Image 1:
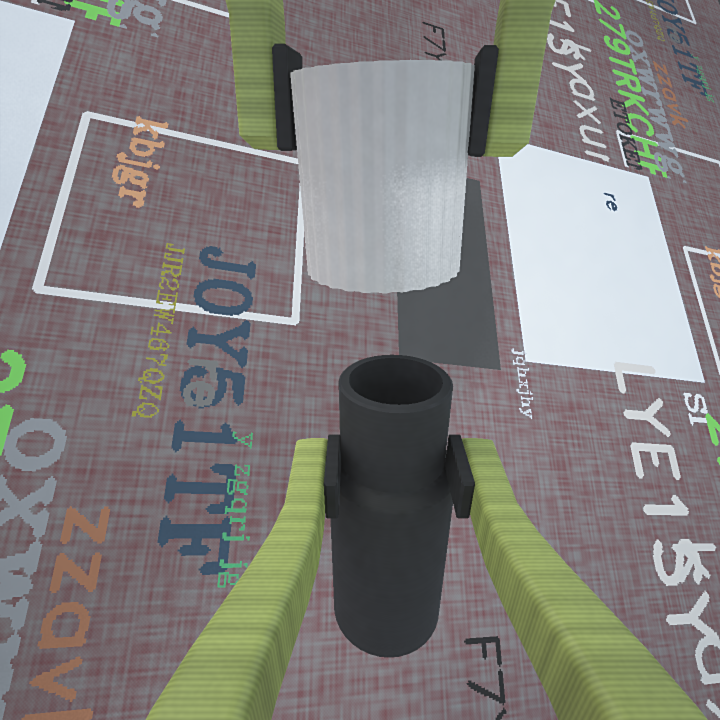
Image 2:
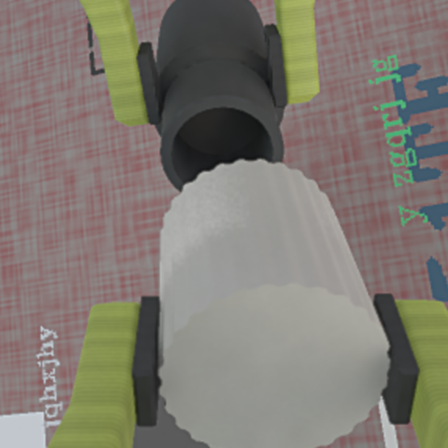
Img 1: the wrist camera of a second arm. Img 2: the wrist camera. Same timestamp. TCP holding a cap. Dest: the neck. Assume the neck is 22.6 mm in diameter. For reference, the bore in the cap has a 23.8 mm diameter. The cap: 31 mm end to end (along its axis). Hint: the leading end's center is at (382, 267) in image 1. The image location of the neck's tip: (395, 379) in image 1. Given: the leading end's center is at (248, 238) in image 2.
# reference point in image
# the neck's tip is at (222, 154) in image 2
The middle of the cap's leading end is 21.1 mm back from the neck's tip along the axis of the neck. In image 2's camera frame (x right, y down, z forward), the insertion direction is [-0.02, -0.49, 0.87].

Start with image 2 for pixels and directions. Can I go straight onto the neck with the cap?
Not yet. Move the cap 3 mm to the left and 5 mm toward the viewer. Then slide it straight on.
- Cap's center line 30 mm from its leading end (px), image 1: (381, 77)
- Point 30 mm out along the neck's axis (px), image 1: (401, 223)
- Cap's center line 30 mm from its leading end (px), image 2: (274, 372)
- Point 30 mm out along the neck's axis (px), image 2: (230, 248)
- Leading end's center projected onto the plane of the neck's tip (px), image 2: (240, 174)
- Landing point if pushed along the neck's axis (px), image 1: (380, 368)
